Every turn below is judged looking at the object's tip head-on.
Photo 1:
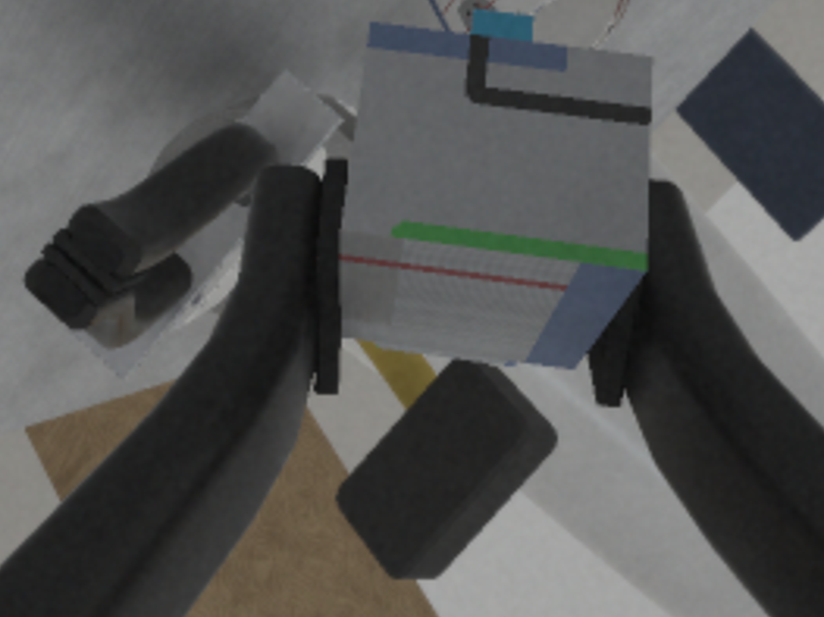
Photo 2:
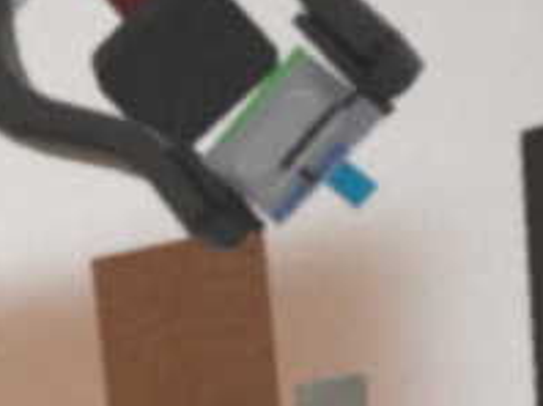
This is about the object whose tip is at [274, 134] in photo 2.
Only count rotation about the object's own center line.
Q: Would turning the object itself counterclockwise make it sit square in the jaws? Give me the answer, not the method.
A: no

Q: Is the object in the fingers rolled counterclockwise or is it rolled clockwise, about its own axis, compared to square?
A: counterclockwise
